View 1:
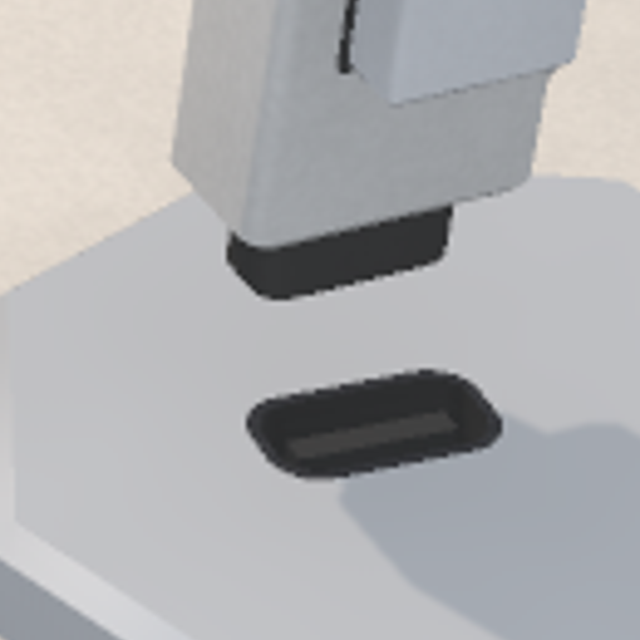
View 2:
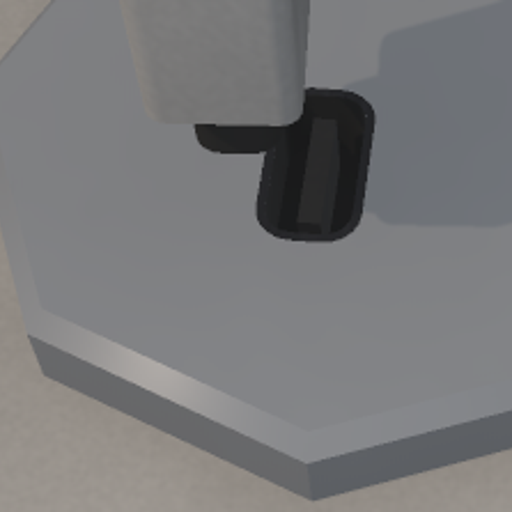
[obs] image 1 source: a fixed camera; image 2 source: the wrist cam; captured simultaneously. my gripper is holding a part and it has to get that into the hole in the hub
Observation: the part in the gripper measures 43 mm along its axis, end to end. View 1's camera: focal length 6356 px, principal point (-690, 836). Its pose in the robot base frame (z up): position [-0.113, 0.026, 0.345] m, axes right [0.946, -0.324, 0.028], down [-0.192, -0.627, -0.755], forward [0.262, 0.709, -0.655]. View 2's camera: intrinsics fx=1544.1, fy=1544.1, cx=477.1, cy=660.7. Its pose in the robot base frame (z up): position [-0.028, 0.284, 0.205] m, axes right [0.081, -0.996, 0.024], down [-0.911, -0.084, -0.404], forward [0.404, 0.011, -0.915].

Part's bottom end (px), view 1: (335, 257)
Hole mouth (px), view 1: (374, 424)
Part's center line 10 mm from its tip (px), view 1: (357, 123)
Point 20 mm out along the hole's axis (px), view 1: (419, 161)
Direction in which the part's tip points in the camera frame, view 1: [-0.03, 0.76, 0.65]
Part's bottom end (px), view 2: (243, 85)
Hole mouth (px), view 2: (316, 163)
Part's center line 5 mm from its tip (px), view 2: (235, 33)
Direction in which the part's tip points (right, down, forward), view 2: [-0.02, 0.40, 0.91]
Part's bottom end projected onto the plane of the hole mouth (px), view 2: (257, 177)
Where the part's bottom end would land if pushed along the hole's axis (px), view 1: (314, 388)
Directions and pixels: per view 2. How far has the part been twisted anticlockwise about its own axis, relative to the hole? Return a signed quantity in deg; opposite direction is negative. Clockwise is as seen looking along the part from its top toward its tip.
+4
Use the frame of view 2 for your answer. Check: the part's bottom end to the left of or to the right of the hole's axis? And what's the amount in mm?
5 mm left
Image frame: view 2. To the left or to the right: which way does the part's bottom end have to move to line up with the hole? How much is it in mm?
5 mm right
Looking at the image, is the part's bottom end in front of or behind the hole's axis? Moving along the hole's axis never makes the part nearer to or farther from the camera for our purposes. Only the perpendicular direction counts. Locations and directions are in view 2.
In front
